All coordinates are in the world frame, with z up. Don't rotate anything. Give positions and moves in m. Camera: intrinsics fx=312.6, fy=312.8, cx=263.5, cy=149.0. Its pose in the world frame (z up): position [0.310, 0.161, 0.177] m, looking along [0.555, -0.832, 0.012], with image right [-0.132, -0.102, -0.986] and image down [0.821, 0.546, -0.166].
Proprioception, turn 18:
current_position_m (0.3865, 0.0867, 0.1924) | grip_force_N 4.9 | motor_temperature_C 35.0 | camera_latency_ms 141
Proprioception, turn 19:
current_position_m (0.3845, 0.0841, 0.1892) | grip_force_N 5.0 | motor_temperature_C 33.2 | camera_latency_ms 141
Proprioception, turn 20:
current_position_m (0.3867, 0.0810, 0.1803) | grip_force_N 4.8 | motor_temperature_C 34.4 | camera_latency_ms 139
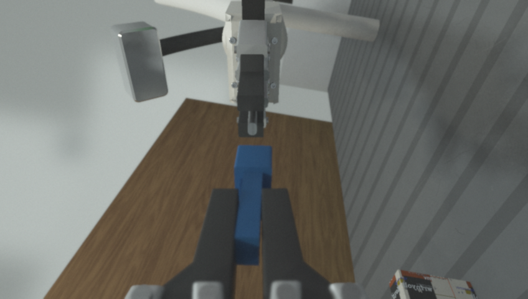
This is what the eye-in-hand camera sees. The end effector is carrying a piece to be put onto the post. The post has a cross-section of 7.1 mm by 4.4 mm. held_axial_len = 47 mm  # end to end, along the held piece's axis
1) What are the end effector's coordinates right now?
(0.3867, 0.0810, 0.1803)
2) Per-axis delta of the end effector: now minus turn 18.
(0.0002, -0.0057, -0.0121)
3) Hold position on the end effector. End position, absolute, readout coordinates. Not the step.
(0.3867, 0.0810, 0.1803)
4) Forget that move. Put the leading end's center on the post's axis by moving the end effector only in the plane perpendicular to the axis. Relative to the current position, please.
(0.0005, 0.0002, 0.0017)
